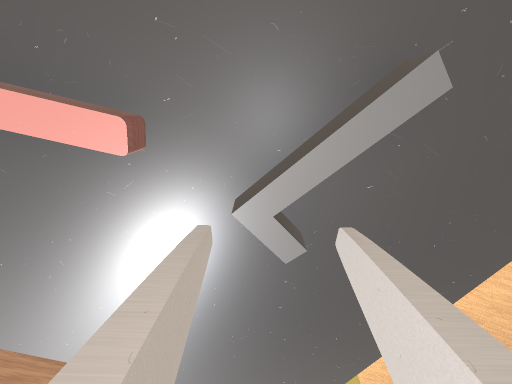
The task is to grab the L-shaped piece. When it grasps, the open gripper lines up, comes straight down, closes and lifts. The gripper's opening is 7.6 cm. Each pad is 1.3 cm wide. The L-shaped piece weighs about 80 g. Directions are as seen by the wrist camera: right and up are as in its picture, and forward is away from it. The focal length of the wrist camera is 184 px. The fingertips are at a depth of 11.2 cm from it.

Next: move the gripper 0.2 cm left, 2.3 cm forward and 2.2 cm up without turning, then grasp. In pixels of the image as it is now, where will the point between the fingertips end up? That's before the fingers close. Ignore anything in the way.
(268, 197)

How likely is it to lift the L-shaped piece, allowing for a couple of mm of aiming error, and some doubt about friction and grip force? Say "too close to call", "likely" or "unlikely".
likely
